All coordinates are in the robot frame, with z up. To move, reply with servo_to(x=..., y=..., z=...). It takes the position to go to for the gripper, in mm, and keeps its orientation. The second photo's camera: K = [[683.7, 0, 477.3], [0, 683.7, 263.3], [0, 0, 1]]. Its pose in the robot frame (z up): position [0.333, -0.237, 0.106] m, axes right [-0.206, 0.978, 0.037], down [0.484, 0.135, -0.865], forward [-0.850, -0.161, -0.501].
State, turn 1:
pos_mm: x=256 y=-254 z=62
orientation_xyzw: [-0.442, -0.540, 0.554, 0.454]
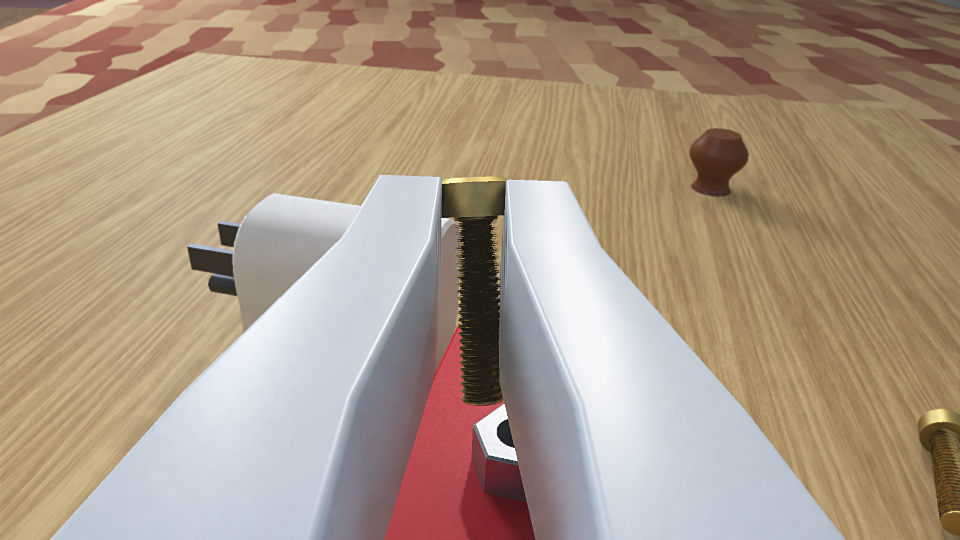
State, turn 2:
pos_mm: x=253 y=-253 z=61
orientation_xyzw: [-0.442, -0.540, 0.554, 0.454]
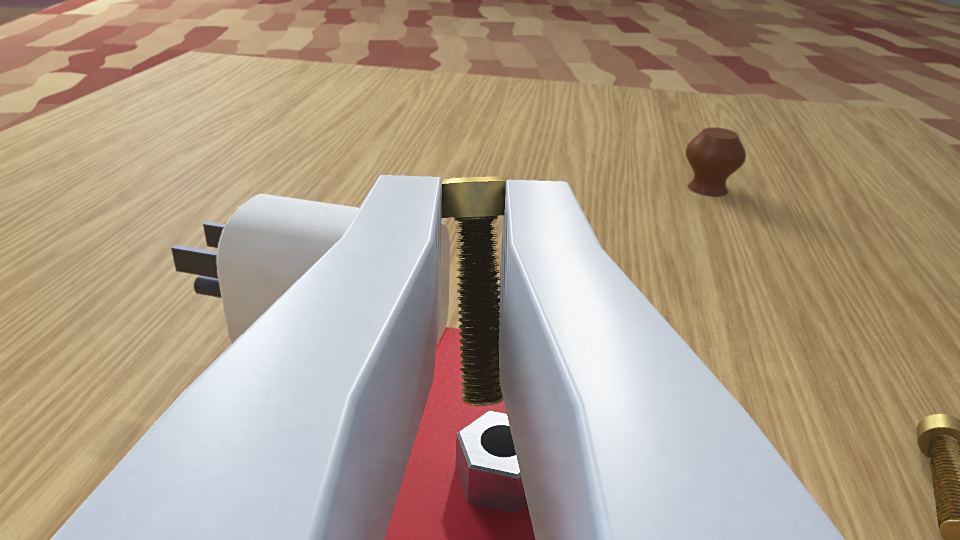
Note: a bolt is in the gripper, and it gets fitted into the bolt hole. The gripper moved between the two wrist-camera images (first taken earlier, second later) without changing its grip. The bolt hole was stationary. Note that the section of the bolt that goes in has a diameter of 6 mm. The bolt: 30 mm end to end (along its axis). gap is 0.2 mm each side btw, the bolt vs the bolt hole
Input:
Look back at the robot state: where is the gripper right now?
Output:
x=253 y=-253 z=61
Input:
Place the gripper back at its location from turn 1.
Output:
servo_to(x=256, y=-254, z=62)
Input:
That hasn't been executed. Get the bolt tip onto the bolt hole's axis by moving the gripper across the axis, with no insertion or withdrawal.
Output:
servo_to(x=252, y=-250, z=61)
